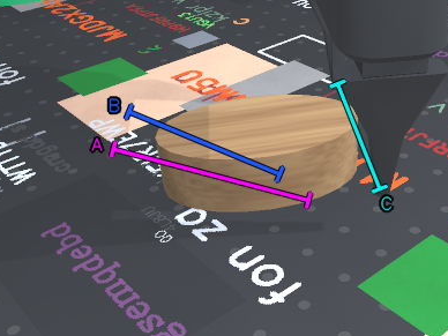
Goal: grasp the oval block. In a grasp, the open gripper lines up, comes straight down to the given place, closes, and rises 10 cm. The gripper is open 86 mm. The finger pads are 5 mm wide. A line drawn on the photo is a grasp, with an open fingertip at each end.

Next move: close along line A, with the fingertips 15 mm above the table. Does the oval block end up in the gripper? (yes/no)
no
